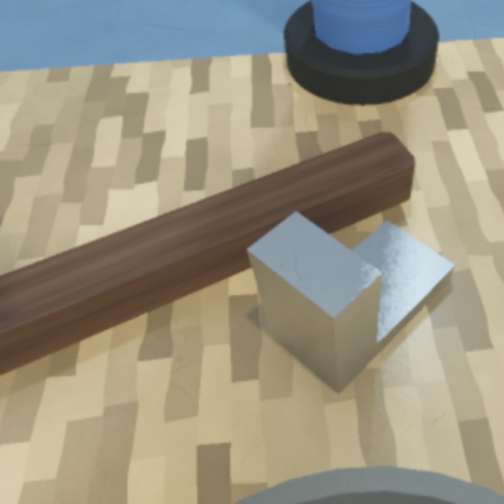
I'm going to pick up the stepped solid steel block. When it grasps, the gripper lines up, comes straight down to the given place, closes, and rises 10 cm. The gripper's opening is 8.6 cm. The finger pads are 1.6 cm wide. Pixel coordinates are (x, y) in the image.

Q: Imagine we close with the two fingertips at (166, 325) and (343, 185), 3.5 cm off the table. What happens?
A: The fingers miss it, and close on air.
